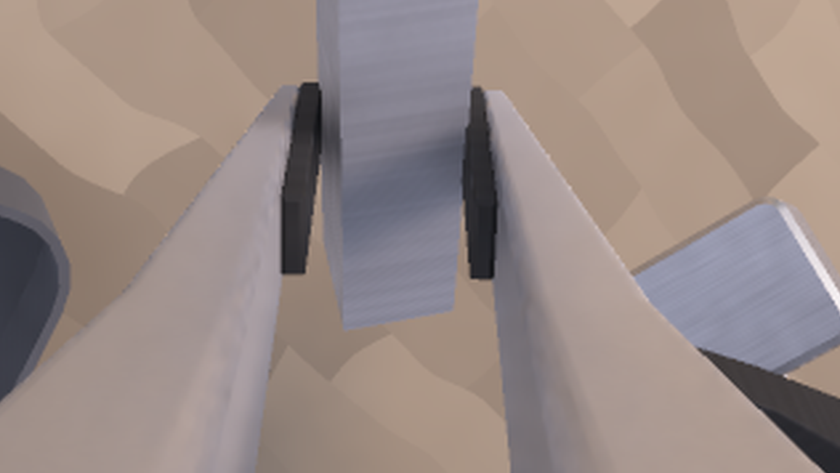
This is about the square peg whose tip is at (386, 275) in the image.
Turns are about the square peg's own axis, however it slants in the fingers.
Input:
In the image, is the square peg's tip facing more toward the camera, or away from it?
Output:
away
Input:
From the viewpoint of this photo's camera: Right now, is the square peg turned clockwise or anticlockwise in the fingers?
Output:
anticlockwise
